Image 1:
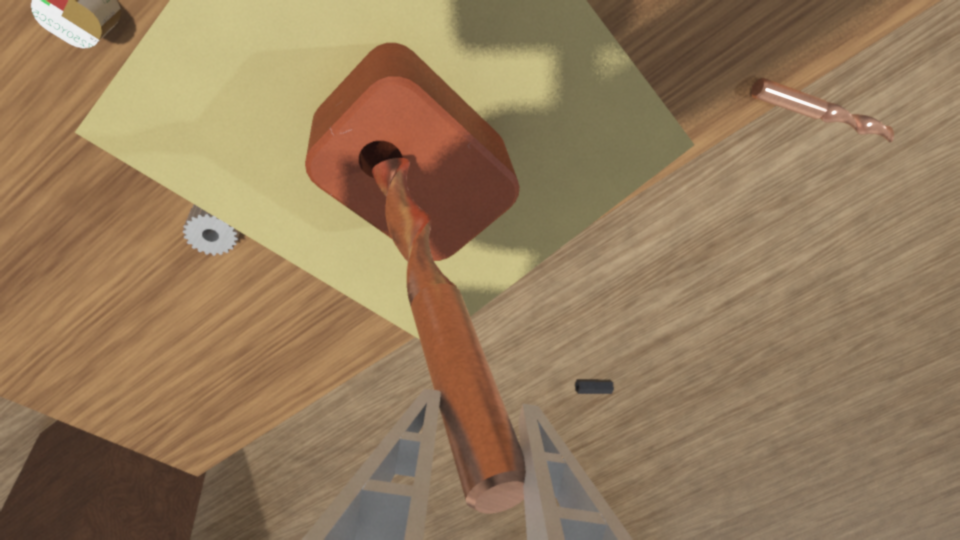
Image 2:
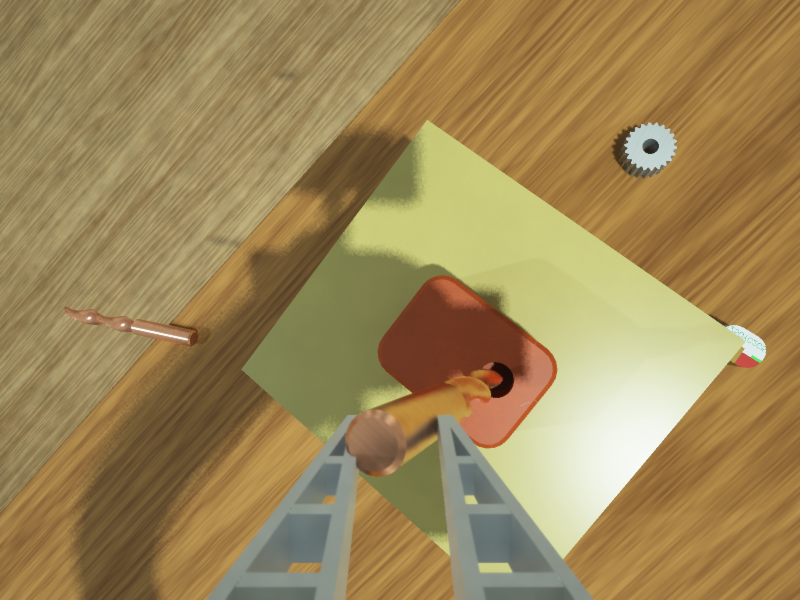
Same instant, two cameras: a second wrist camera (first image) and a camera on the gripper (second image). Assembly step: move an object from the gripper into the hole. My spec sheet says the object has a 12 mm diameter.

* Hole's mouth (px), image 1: [380, 160]
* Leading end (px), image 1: [391, 166]
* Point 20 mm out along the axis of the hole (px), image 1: [381, 195]
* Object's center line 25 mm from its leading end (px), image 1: [406, 212]
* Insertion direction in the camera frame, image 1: [-0.14, -0.64, 0.76]
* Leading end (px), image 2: [487, 382]
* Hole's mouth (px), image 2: [495, 380]
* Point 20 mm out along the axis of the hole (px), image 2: [494, 385]
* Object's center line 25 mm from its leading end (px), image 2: [473, 389]
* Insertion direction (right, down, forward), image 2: [0.20, 0.06, 0.98]
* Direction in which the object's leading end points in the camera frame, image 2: [0.34, 0.05, 0.94]
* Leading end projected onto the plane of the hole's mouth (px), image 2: [487, 381]
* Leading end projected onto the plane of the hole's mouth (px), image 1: [390, 159]
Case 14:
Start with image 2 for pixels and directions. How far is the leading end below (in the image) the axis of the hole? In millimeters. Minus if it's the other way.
0
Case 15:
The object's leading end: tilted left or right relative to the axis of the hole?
Right
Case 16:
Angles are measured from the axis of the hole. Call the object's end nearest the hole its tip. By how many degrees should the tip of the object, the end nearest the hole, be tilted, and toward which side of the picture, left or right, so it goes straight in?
8° to the left
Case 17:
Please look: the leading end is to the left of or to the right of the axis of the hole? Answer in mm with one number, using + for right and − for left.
-3
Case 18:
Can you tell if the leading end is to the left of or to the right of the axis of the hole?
Left
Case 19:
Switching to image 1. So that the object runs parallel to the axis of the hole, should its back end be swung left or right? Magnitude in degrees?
8° left
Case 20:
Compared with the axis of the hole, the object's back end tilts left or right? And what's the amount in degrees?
8° right
